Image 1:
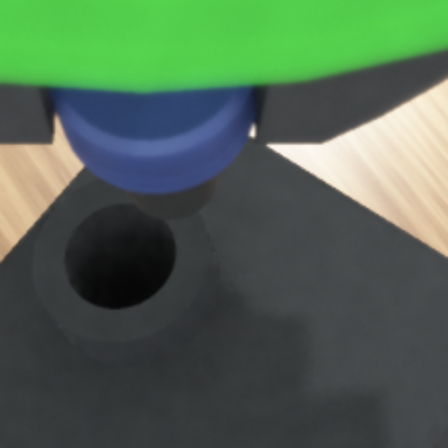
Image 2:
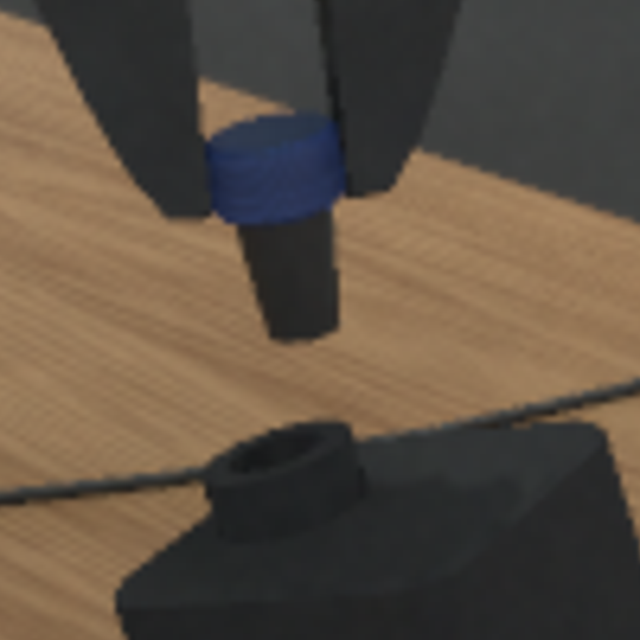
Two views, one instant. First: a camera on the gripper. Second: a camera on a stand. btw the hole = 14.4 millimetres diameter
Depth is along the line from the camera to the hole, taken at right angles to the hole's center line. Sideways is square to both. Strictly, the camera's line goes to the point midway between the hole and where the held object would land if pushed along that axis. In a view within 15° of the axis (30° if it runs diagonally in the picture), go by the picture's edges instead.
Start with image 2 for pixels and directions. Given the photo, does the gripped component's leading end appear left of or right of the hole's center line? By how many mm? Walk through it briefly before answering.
Tip at [304, 329], hole at [275, 451]
Gap along the axis ≈ 15.1 mm
Pushed straight in, it lands at [334, 426]
Its miss has a component of 63.8 px right
Scale that way ≈ 6.91 px/mm
Offset = 63.8 / 6.91 = 9.2 mm
So: right, 9.2 mm

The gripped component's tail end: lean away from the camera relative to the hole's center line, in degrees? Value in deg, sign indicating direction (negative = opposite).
-5

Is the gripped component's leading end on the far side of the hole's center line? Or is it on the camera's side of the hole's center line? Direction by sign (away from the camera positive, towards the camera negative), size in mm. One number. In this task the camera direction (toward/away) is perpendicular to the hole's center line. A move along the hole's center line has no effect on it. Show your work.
Image 2: tip at [304, 329], hole at [275, 451]
Image 1: tip at [171, 176], hole at [119, 255]
Let g be the gap along the axis, d the offset away from image 2's camera, and s the offset to the right in image 2
s ≈ 9.2 mm
In image 2 it looks 15.3 mm out along the axis: 0.96 g + 0.28 d = 15.3
In image 1 it looks 5.1 mm out along the axis: 0.44 g + 0.8 d - 0.41 s = 5.1
Solving: g = 15.1 mm, d = 2.8 mm
So: 2.8

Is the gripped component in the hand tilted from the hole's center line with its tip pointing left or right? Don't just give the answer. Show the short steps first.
Tip at [304, 329]
30 mm back along its center line: [268, 134]
If it were straight, that would be at [244, 136]
The difference has a component of 22.6 px right
At about 6.97 px/mm, that's 22.6 / 6.97 = 3.2 mm
Its tail end leans asin(3.2 / 30) = 6° that way, so its tip points left
So: left
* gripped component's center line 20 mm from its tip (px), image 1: [158, 101]
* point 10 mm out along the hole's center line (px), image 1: [102, 222]
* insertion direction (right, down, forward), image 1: [0.18, 0.49, 0.85]
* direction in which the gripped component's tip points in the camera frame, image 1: [0.07, 0.41, 0.91]
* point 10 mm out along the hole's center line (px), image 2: [255, 387]
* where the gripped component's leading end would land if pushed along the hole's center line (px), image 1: [192, 230]
